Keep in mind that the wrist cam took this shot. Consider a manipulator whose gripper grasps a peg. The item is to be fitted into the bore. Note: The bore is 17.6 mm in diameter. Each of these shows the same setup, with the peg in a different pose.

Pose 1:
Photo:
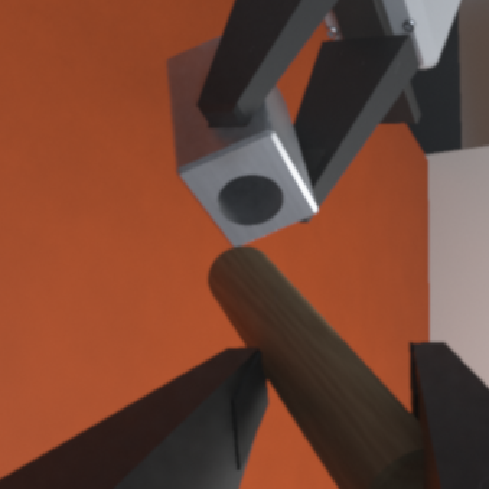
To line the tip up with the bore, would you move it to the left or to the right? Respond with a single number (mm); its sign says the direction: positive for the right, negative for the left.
6.0
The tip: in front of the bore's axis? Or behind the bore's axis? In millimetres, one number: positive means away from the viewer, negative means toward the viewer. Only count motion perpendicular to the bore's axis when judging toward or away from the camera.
-0.2
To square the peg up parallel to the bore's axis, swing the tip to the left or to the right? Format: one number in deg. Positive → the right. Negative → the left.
13
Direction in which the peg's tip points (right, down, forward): [-0.49, -0.39, 0.78]

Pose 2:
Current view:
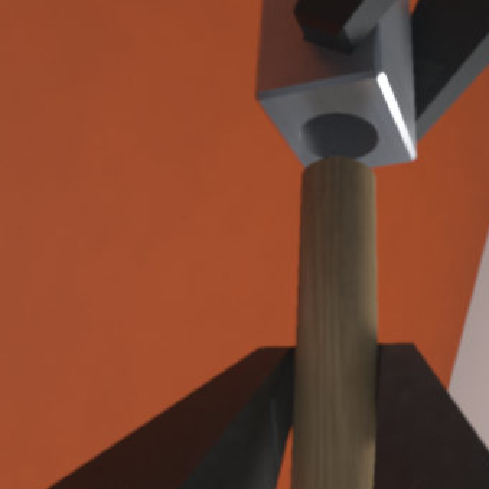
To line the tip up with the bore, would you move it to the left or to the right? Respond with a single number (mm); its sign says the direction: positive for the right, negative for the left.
0.0
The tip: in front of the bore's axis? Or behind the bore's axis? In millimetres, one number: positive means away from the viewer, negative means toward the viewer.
0.0
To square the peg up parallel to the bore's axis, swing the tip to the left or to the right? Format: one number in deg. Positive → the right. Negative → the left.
0
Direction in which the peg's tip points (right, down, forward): [-0.04, -0.92, 0.39]

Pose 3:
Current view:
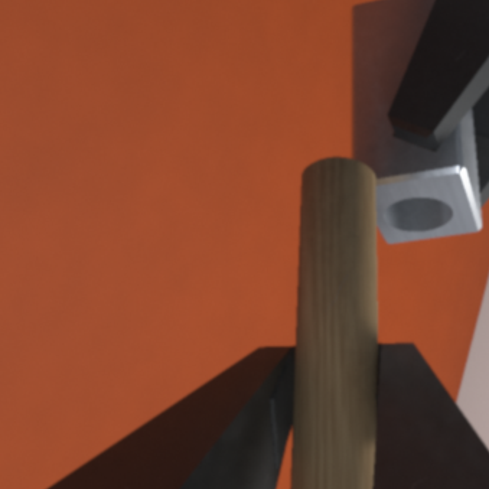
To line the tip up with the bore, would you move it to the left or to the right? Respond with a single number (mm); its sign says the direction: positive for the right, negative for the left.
18.3
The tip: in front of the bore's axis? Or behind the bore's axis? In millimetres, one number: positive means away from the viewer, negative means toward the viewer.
-25.1
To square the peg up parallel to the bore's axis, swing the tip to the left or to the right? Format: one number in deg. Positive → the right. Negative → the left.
0
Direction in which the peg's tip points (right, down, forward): [-0.04, -0.92, 0.39]

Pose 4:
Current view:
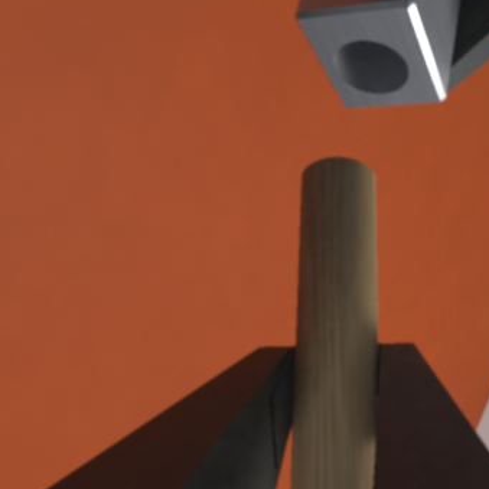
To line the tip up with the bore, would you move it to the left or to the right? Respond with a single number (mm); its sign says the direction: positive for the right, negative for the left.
2.2
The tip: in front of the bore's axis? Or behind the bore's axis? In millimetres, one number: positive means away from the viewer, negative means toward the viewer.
0.5
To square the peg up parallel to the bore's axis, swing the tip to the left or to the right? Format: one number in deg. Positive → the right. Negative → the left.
10
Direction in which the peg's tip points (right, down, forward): [-0.04, -0.92, 0.39]

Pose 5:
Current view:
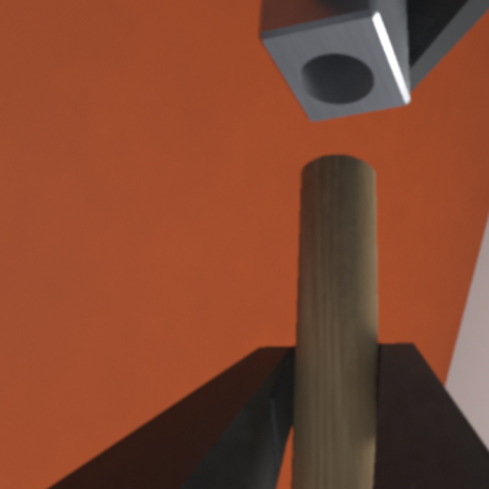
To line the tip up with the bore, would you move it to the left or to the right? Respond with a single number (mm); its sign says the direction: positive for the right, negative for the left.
-0.6
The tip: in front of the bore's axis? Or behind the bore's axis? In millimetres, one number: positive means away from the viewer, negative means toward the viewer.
-4.3
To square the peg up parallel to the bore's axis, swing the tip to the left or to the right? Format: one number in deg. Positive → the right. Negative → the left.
0
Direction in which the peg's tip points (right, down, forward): [-0.03, -0.93, 0.36]

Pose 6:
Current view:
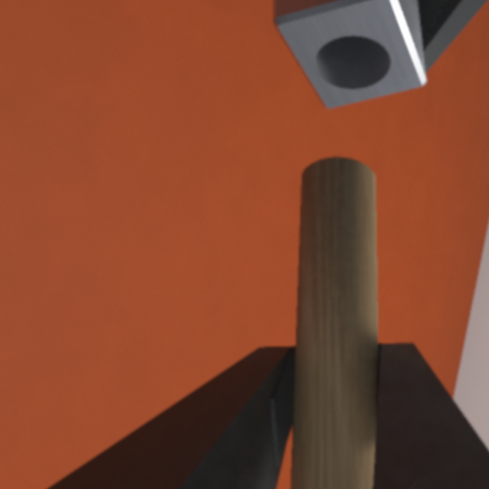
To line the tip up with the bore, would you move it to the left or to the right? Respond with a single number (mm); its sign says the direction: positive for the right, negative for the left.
4.5
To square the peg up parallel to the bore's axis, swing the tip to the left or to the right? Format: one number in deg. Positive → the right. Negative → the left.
-3
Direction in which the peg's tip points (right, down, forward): [-0.04, -0.92, 0.39]

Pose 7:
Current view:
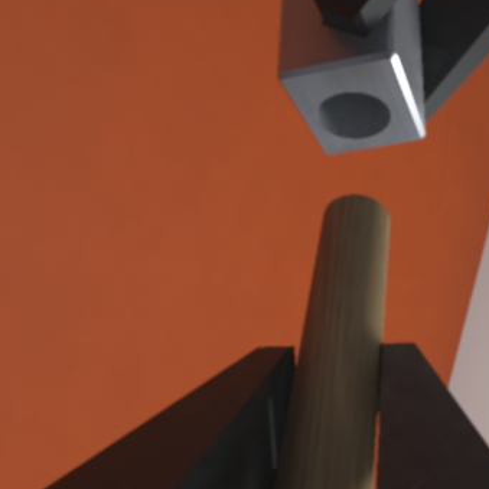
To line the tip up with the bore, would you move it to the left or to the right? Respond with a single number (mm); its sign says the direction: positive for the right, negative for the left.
-0.7
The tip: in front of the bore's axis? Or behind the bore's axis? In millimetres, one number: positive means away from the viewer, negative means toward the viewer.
9.0
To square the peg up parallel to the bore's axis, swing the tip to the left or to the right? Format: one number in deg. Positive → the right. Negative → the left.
-5
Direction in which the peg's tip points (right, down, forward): [0.02, -0.71, 0.71]

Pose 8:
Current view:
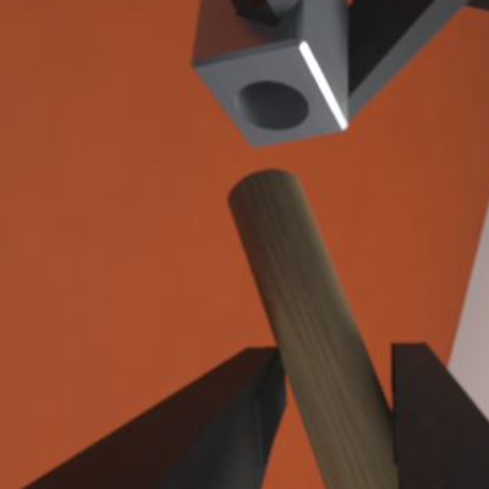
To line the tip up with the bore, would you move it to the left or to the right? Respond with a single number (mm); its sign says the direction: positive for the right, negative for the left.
0.7
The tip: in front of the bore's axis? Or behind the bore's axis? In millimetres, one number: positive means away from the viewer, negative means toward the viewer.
-6.3
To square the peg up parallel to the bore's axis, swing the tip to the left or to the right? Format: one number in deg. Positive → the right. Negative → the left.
20
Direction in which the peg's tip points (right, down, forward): [-0.38, -0.84, 0.39]
